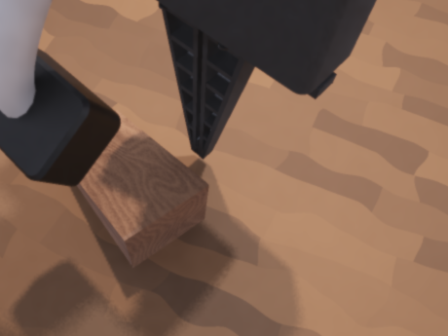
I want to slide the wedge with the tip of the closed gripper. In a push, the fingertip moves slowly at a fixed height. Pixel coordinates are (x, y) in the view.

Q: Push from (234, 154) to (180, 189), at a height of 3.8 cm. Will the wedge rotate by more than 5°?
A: Yes
